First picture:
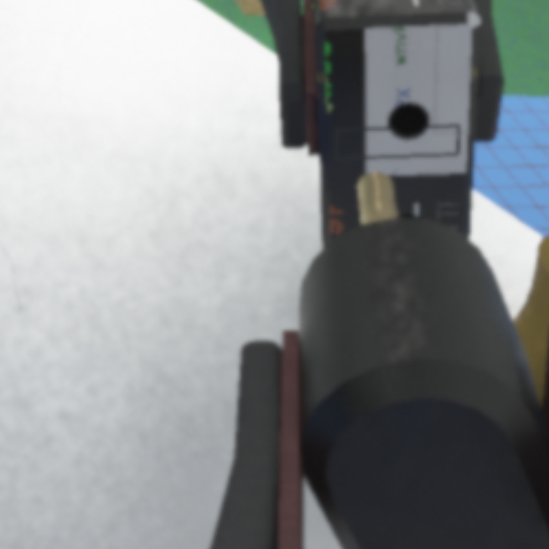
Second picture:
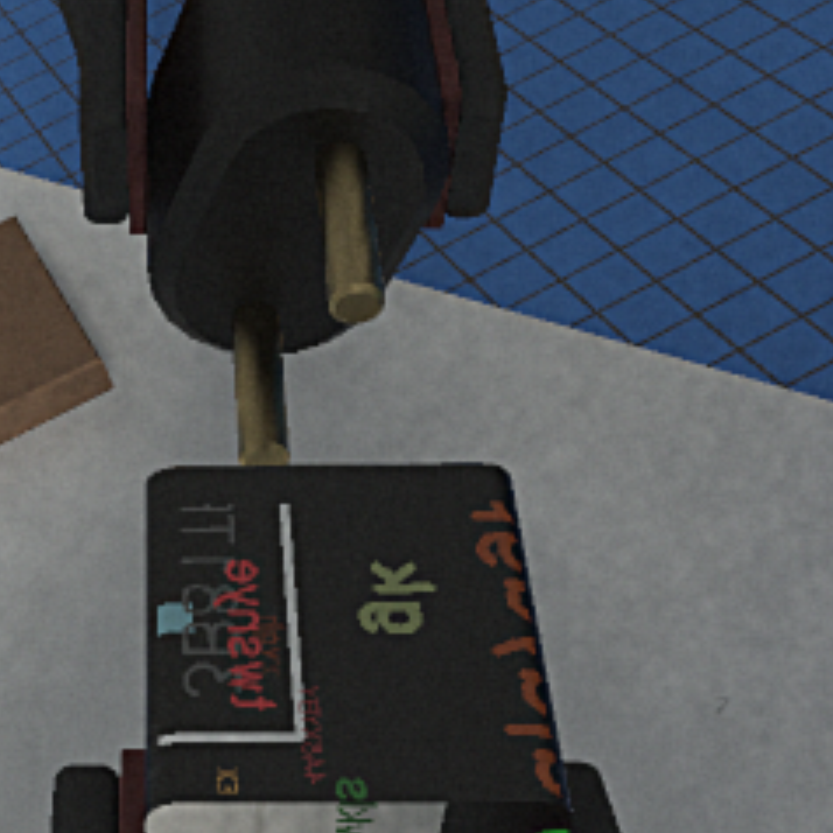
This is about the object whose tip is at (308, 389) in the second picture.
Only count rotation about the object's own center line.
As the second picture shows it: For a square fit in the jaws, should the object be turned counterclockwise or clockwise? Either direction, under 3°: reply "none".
Counterclockwise
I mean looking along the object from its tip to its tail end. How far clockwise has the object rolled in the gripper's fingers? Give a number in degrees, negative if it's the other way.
20.1
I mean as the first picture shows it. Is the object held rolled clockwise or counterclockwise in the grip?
Counterclockwise
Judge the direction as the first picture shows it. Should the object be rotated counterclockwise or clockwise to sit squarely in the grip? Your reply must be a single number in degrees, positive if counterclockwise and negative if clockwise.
-20.1
